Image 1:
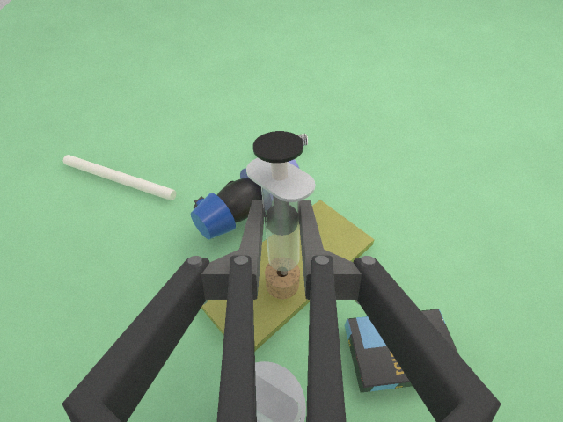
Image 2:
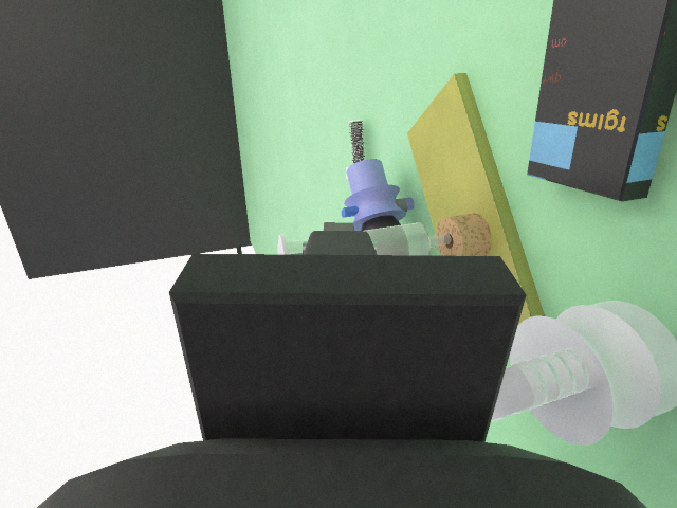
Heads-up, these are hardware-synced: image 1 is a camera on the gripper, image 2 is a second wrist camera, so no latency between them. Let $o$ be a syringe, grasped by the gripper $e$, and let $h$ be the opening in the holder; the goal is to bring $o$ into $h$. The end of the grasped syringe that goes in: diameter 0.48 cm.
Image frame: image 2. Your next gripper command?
Tilt the syringe's tail end 5° closer to the camera, pivoting on its tip. Move the syringe 1 mm down in the image and 1 mm farther from the camera. Then guide it straight in.

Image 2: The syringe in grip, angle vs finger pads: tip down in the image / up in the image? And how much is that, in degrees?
Up, 2°
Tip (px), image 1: (284, 272)
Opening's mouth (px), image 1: (282, 271)
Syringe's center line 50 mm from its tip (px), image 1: (281, 205)
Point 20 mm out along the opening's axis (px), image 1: (282, 251)
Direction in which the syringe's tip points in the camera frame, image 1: [0.04, 0.71, 0.70]
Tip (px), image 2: (448, 238)
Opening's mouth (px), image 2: (448, 240)
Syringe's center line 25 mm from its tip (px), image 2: (389, 247)
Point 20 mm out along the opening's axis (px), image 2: (403, 248)
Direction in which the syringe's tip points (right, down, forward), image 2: [0.97, -0.15, 0.21]
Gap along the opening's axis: 0 mm
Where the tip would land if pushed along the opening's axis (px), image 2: (449, 238)
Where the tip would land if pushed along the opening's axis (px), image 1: (284, 272)

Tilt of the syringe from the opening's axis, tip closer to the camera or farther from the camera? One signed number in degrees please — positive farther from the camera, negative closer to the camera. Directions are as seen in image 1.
-5
